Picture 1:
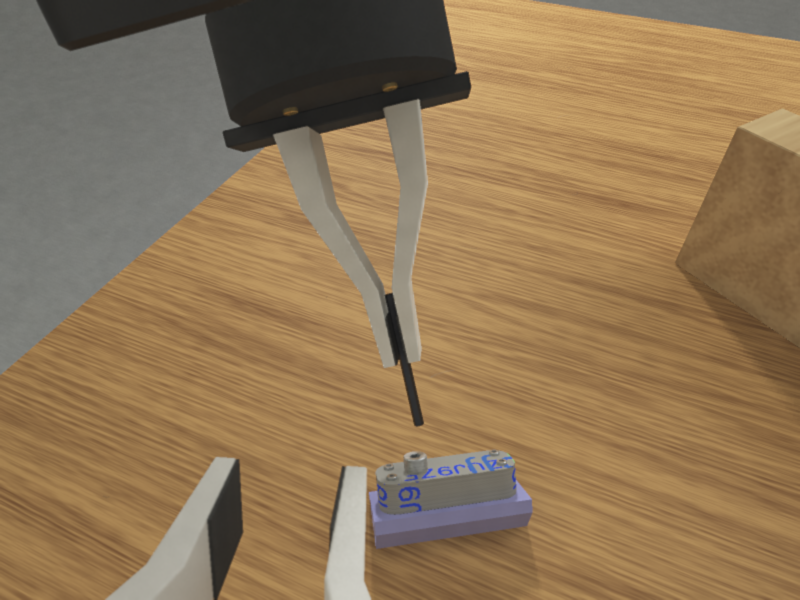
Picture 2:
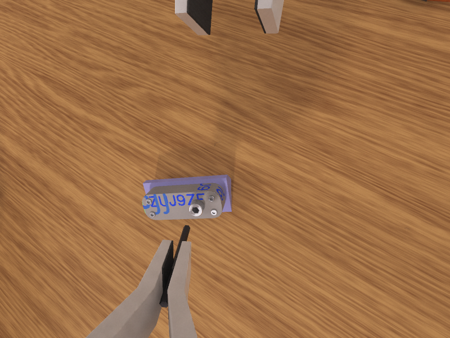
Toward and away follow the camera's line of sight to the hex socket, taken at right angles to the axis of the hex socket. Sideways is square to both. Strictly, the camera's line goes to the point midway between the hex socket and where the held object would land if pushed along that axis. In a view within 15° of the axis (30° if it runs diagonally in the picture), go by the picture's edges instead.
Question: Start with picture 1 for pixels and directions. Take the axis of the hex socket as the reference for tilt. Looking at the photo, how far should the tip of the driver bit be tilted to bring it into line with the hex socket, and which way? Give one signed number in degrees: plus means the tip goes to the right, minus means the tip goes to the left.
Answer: -8°
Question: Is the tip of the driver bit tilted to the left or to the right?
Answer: The tip is tilted to the right.
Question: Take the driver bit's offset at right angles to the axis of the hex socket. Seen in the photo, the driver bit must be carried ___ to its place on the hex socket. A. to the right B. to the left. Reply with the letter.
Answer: B
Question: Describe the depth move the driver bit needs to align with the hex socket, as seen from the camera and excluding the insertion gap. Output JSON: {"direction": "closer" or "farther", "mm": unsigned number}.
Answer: {"direction": "closer", "mm": 6}
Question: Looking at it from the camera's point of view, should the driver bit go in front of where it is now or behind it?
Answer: front
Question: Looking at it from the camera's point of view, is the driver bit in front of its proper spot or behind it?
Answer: behind
